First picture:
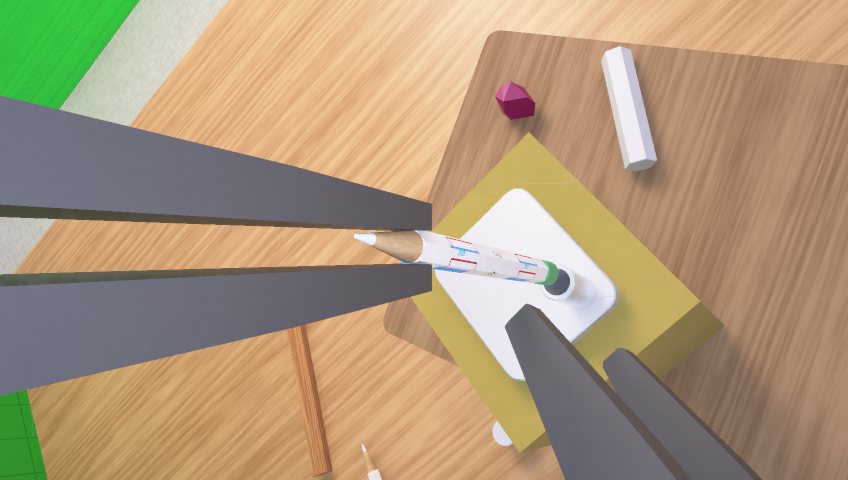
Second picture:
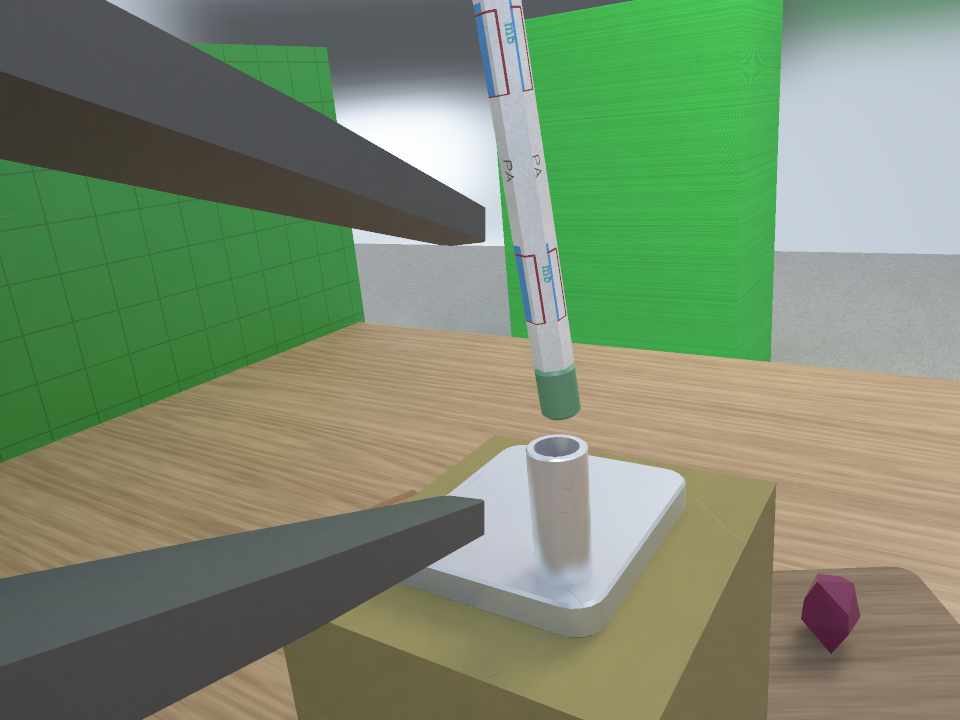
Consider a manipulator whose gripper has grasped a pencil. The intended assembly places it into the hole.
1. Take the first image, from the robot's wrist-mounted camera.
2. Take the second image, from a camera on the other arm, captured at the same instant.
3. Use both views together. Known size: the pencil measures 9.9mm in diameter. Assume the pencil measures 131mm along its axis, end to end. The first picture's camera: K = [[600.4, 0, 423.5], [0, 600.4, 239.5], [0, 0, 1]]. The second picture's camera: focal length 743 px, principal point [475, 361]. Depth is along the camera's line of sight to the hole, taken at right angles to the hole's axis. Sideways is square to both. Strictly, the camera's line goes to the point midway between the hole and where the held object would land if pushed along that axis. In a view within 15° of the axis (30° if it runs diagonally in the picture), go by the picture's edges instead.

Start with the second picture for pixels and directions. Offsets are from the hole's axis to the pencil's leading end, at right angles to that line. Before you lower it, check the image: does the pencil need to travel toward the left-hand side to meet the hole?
Yes
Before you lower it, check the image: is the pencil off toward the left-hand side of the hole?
No
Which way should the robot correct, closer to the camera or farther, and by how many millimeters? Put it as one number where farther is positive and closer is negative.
-1.9 mm
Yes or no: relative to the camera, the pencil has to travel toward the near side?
Yes
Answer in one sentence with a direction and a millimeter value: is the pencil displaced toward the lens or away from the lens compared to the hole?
It is displaced 1.9 mm away from the lens.
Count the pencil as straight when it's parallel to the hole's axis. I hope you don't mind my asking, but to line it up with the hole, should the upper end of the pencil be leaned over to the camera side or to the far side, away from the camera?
Far side
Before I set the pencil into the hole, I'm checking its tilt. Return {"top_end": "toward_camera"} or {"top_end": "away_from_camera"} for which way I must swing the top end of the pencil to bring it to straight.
{"top_end": "away_from_camera"}
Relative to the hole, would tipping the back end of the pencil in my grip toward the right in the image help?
Yes
